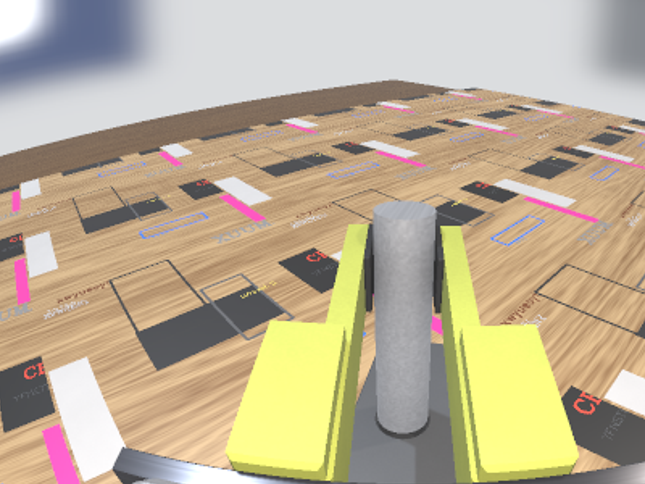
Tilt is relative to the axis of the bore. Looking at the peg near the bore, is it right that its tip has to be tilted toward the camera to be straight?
No
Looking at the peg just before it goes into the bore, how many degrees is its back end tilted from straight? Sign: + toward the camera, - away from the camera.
-6°
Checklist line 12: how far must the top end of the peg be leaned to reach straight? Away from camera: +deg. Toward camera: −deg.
-6°
